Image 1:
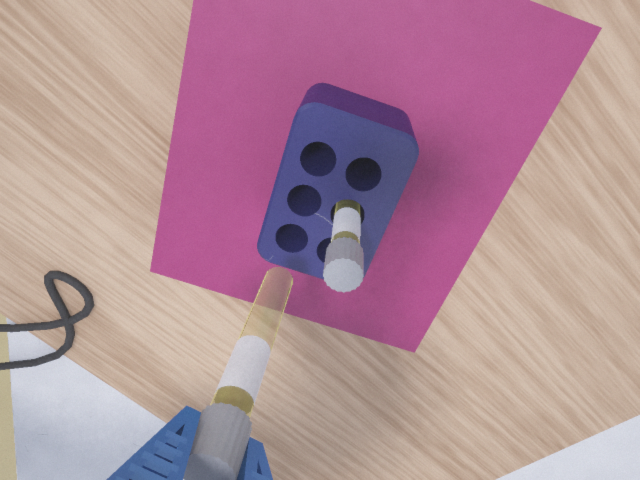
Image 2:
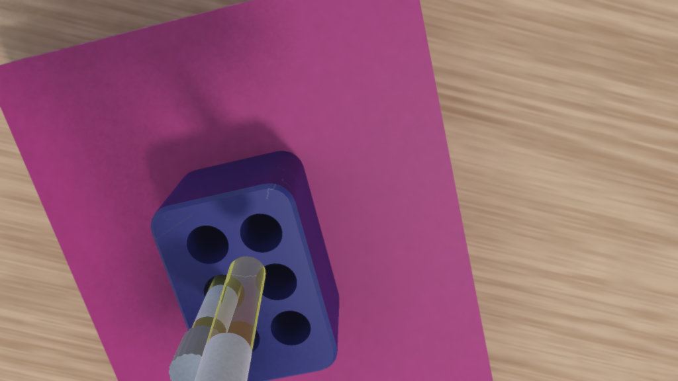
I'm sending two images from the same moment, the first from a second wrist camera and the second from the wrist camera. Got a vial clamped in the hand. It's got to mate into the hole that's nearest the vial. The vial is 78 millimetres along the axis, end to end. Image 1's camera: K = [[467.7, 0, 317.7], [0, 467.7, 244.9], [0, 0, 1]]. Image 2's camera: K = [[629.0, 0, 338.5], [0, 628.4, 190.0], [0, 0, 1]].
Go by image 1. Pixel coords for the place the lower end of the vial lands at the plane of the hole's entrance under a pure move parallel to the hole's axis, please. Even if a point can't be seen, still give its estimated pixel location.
(290, 240)
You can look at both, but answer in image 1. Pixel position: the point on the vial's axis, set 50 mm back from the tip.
(242, 377)
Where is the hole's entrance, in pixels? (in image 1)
(291, 238)
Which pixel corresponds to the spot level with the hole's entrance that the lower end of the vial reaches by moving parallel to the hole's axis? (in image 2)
(261, 230)
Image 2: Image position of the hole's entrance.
(261, 233)
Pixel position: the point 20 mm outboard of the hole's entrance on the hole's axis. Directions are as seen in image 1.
(284, 264)
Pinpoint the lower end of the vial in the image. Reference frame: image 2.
(247, 271)
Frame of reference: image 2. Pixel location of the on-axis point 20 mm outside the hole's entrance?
(251, 261)
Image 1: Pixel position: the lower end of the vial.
(279, 278)
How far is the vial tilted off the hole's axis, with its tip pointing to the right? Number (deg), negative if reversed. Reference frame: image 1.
2.6
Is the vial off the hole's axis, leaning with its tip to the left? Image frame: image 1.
No
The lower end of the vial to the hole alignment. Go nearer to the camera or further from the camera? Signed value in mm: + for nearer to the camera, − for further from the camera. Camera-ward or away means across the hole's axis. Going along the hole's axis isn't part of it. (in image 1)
1
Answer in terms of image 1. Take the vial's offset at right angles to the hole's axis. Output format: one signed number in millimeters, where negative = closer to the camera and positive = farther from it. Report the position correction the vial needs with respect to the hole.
-1
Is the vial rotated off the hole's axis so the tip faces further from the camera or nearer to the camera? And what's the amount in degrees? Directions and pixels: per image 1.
Further, 0.7 deg
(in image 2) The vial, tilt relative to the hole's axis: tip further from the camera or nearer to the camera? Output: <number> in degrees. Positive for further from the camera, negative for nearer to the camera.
1.0
